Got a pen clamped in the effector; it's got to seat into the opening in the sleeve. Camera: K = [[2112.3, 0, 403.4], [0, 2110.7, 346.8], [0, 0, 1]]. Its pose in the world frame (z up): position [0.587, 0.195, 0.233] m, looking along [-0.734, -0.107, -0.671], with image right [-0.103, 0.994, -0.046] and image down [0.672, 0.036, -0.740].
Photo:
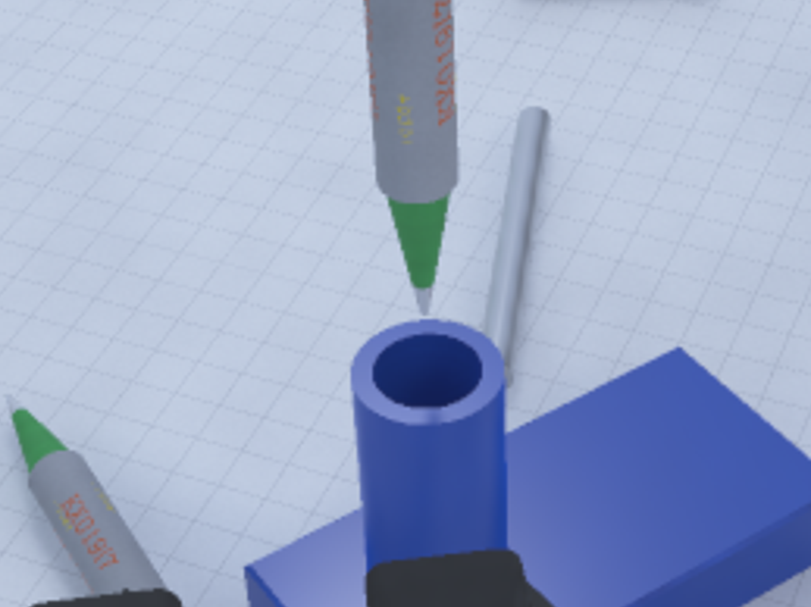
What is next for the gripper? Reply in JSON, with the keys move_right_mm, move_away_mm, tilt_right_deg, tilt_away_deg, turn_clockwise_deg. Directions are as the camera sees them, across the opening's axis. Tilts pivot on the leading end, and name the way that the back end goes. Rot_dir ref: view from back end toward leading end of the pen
{"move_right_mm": 0.0, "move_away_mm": 0.0, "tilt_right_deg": 0, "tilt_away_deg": 0, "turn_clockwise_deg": 0}
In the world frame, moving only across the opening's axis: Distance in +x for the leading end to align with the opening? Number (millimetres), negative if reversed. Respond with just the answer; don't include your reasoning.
0.0
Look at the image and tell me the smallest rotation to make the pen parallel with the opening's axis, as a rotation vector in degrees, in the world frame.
[0, 0, 0]
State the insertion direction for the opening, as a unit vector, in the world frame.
[0.00, 0.00, -1.00]
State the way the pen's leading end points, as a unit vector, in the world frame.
[0.00, 0.00, -1.00]
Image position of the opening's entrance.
(427, 370)
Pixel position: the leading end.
(424, 313)
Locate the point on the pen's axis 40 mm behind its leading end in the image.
(410, 34)
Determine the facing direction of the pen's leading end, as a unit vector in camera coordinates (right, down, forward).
[0.05, 0.74, 0.67]
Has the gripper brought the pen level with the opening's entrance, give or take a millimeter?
no
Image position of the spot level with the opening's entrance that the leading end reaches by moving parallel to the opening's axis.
(427, 370)
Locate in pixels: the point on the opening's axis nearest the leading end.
(424, 313)
